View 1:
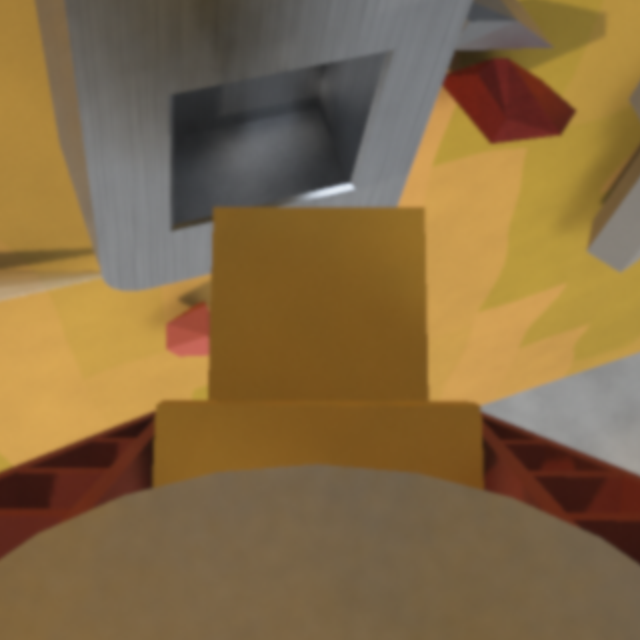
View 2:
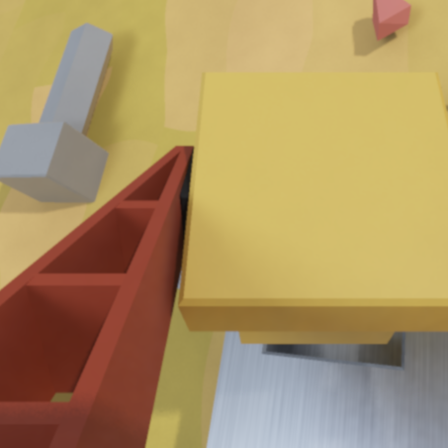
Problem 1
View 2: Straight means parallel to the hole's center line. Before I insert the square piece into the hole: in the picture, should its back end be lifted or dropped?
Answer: Dropped

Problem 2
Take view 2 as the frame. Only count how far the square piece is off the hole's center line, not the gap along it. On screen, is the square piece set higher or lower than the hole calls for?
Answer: lower

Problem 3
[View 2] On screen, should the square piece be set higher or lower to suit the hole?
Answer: higher

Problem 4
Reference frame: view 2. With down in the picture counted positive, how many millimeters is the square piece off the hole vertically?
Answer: 1.9 mm

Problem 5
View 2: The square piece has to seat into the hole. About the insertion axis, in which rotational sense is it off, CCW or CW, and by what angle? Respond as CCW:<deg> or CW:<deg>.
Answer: CCW:9

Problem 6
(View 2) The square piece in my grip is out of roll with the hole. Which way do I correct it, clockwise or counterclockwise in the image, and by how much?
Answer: Clockwise, by 9°.

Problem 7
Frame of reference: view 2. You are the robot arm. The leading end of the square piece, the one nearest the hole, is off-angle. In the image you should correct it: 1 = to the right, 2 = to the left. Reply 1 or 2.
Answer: 1

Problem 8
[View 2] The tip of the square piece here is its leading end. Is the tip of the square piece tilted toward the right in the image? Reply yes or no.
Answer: no

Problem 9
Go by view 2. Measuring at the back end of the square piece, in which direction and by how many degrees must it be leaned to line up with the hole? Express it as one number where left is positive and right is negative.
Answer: +20°
